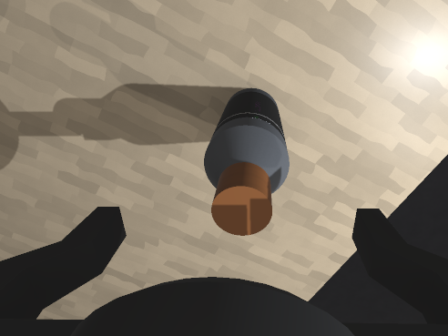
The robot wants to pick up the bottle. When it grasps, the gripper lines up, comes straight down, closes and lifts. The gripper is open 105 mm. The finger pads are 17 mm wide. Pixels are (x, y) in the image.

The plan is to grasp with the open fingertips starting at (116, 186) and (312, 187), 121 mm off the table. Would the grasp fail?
No
